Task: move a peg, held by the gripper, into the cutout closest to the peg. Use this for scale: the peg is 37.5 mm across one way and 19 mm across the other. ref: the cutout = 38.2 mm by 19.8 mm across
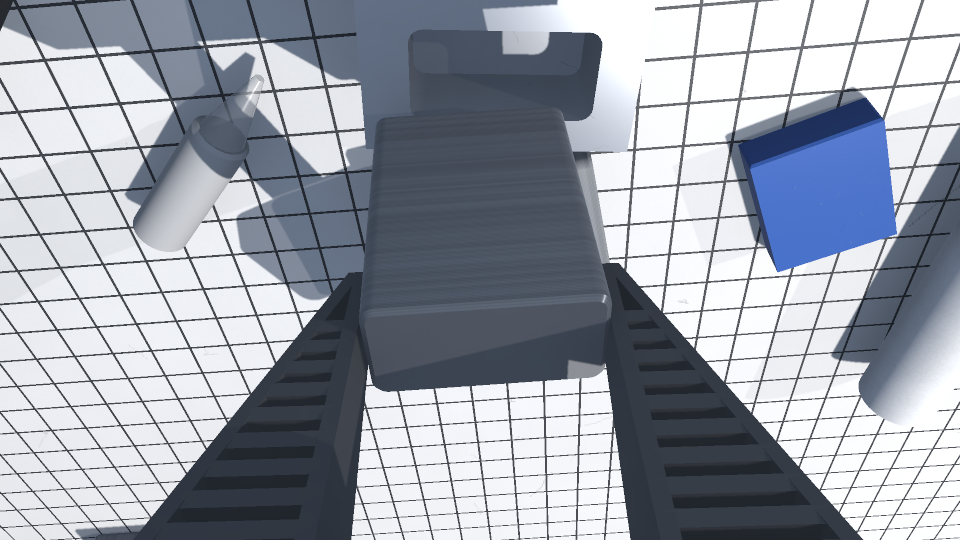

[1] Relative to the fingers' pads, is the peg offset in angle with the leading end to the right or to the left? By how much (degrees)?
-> left, 3 degrees
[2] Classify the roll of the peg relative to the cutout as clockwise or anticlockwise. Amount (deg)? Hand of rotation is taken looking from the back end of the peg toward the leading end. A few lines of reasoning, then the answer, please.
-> Across its leading end, its midline runs from [384, 156] to [557, 144]
Matched to the cutout, that would run from [383, 150] to [556, 149]
So it's rolled about 4° anticlockwise
Answer: anticlockwise, 4 degrees
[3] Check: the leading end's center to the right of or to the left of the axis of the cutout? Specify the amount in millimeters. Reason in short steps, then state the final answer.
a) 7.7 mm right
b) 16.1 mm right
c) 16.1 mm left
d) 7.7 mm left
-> Leading end at [471, 150], cutout at [503, 77]
Gap along the axis ≈ 7.1 mm
Pushed straight in, it lands at [470, 131]
Its miss has a component of 37.2 px to the left
Scale that way ≈ 4.81 px/mm
Offset = 37.2 / 4.81 = 7.7 mm
Answer: d
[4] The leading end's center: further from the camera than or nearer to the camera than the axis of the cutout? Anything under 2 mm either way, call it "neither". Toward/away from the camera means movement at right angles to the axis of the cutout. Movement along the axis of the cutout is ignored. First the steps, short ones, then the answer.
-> Leading end at [471, 150], cutout at [503, 77]
Gap along the axis ≈ 7.1 mm
Pushed straight in, it lands at [470, 131]
Its miss has a component of 51.3 px further from the camera
Scale that way ≈ 4.24 px/mm
Offset = 51.3 / 4.24 = 12.1 mm
Answer: further
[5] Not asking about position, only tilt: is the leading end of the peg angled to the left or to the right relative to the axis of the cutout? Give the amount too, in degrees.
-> left, 2 degrees
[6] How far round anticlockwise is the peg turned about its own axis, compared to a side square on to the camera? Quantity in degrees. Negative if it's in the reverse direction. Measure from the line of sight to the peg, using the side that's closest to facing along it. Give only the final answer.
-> -1
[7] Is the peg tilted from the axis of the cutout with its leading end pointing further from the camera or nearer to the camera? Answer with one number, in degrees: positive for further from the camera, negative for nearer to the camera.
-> 0
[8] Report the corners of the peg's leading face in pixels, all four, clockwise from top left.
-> [378, 119], [558, 107], [556, 178], [389, 189]
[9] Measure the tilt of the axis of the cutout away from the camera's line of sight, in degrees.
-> 29 degrees
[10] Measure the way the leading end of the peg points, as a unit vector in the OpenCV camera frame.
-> [-0.06, -0.67, 0.74]
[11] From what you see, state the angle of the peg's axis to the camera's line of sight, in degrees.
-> 34 degrees
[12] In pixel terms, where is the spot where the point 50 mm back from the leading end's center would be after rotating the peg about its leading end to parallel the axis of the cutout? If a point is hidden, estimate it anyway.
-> [477, 328]
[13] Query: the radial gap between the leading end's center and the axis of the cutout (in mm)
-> 14.4 mm
